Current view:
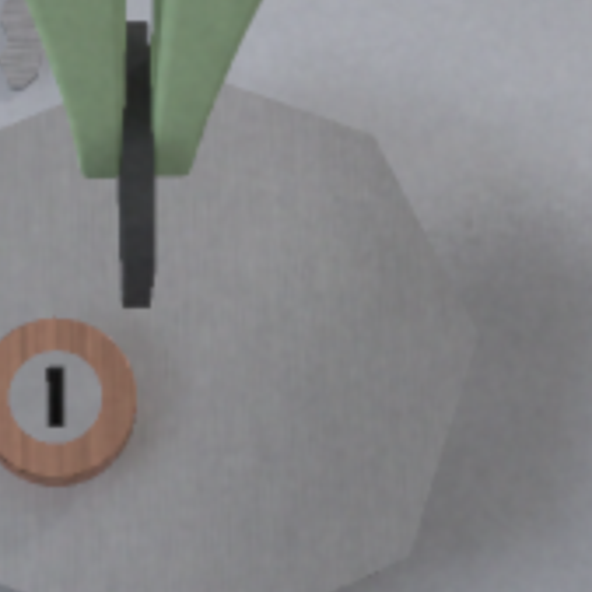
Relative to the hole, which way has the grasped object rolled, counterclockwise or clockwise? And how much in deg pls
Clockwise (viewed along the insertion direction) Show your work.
Across its bottom, its midline runs from [118, 269] to [134, 269]
Matched to the hole, that would run from [118, 269] to [134, 269]
So it's rolled about 0°
Final answer: 0°
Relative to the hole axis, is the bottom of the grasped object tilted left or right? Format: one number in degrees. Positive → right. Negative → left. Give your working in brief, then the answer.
Bottom at [126, 269]
50 mm back along its center line: [135, 148]
If it were straight, that would be at [135, 149]
The difference has a component of 0.8 px right
At about 9.27 px/mm, that's 0.8 / 9.27 = 0.1 mm
Its top leans asin(0.1 / 50) = 0° that way
Final answer: 0
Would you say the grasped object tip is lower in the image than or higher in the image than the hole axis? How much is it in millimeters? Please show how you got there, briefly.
Bottom at [126, 269], hole at [55, 396]
Gap along the axis ≈ 41.7 mm
Pushed straight in, it lands at [121, 336]
Its miss has a component of 60.7 px up in the image
Scale that way ≈ 6.12 px/mm
Offset = 60.7 / 6.12 = 9.9 mm
Final answer: 9.9 mm higher
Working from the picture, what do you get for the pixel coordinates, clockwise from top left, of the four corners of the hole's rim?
[46, 367], [64, 366], [65, 426], [47, 427]
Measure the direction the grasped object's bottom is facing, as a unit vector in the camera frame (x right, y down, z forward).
[-0.01, 0.31, 0.95]
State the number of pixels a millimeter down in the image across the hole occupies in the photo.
6.2
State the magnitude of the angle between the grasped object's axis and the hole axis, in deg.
0
